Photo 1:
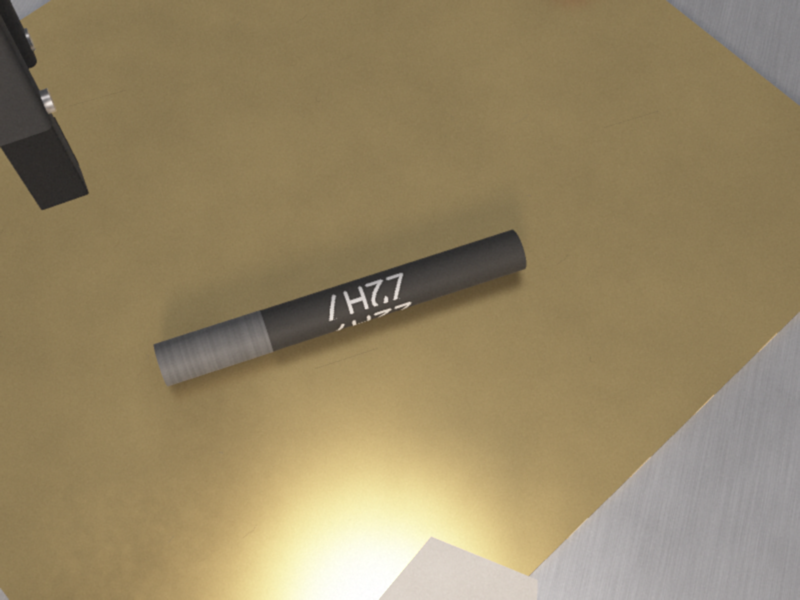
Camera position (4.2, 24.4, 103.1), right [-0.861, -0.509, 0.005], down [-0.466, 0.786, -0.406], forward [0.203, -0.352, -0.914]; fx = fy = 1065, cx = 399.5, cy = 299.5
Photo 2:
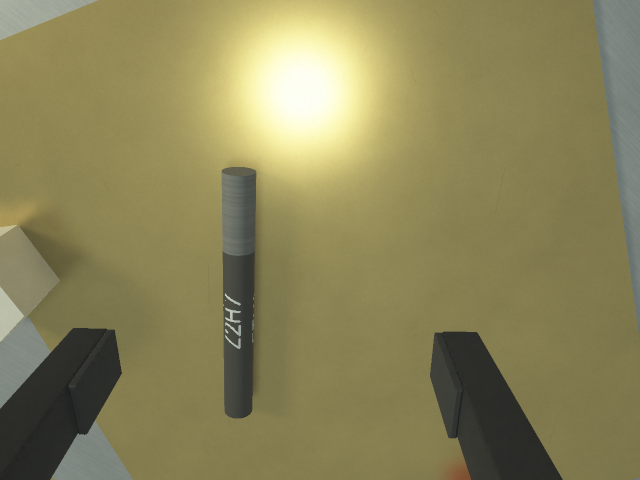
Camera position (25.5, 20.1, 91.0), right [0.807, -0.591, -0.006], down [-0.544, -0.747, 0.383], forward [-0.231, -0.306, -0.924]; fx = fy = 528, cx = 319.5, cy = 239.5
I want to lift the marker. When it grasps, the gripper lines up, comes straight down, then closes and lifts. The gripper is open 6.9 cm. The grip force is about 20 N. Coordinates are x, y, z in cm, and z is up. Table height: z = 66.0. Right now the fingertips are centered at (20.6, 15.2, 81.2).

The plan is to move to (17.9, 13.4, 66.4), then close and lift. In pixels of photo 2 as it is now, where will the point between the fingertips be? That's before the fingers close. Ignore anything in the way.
(278, 233)

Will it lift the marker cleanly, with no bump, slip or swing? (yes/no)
yes
